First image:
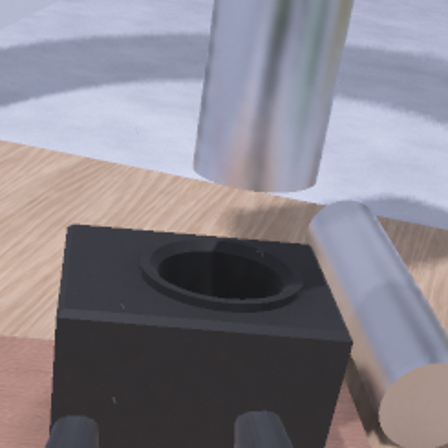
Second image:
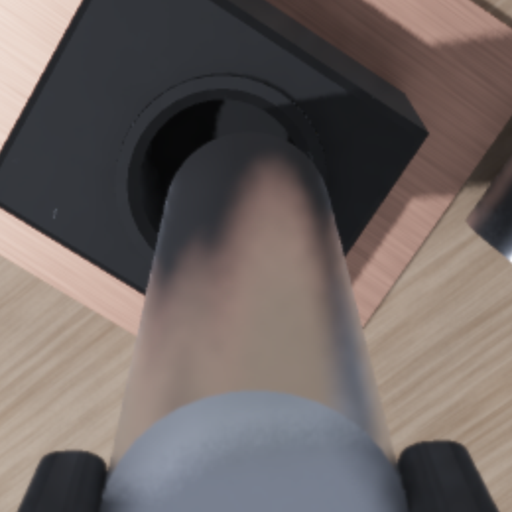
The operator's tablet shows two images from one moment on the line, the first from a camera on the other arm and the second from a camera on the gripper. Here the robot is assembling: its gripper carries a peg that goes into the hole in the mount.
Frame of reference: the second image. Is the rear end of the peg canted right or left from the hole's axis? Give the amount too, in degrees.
0°
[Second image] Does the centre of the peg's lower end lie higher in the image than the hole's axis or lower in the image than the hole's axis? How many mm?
Lower, 0.2 mm
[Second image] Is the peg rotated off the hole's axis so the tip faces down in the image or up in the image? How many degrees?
Down, 1°
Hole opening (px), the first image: [221, 267]
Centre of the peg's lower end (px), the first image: [254, 172]
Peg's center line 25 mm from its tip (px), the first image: [276, 41]
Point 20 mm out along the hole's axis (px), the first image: [237, 176]
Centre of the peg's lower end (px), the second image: [247, 217]
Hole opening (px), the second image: [221, 186]
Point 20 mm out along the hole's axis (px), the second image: [219, 215]
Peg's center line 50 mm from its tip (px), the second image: [248, 307]
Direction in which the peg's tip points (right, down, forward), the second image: [0.05, -0.44, 0.89]
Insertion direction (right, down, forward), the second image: [0.05, -0.46, 0.89]
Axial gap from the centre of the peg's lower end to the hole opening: 20.6 mm
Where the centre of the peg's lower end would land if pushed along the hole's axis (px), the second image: [246, 188]
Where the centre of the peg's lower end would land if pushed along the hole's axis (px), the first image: [237, 265]
